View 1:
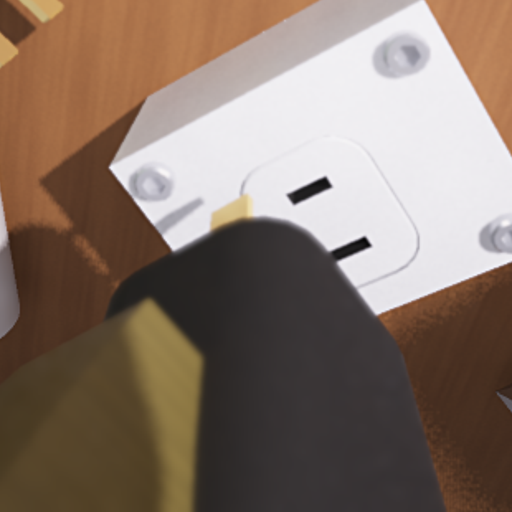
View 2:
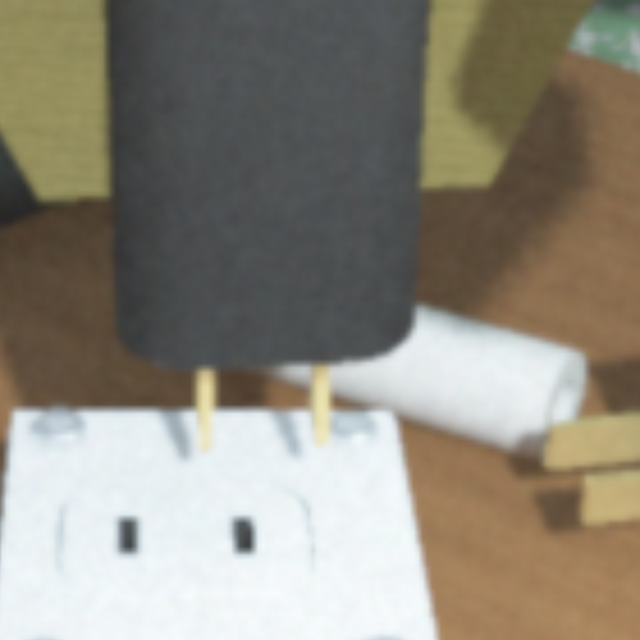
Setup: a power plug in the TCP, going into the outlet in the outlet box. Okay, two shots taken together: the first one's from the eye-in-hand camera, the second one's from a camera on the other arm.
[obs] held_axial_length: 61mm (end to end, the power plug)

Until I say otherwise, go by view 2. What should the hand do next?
Swing the power plug's back end 3 deg further from the camera, pivoting on its tip. Move the power plug 8.1 mm to the left and 8.2 mm nearer to the camera. Then push it straight in.
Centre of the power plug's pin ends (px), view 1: (256, 235)
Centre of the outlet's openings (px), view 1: (329, 220)
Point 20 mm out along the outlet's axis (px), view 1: (339, 324)
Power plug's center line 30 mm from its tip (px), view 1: (257, 450)
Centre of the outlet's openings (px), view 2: (185, 535)
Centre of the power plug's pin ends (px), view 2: (262, 434)
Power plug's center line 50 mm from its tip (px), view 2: (263, 26)
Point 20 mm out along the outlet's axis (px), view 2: (189, 379)
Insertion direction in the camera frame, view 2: [-0.05, 0.88, 0.47]
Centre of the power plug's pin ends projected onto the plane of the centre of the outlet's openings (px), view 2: (259, 495)
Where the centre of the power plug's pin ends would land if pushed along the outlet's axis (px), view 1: (259, 201)
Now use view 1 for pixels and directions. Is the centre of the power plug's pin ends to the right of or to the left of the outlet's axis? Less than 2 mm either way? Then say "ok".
Left
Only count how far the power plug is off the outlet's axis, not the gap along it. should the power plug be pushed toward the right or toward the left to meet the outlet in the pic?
toward the right
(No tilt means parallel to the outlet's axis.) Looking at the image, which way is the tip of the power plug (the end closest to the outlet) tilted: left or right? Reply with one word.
left
